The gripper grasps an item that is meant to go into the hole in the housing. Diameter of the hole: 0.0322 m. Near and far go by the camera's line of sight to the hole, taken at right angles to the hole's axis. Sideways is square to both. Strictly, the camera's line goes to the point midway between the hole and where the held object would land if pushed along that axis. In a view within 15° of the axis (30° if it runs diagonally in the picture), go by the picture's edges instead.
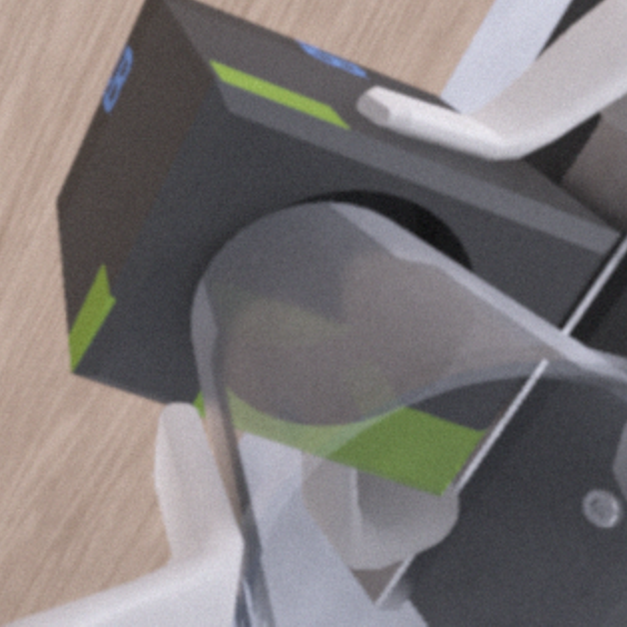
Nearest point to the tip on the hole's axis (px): (341, 318)
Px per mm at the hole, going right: 8.6
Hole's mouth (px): (338, 314)

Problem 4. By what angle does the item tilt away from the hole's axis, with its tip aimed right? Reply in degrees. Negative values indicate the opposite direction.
-3
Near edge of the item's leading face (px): (257, 220)

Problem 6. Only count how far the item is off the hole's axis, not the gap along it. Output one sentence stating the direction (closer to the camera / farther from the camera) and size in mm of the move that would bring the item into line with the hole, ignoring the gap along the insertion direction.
Move it 2.1 mm farther from the camera.

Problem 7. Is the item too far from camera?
No
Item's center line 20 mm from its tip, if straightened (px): (370, 423)
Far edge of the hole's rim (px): (393, 410)
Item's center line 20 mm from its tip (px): (376, 413)

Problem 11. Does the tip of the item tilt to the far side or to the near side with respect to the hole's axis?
Far side
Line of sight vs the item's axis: 33°
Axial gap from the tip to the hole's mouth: 1.0 mm
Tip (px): (312, 316)
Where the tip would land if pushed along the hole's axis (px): (310, 311)
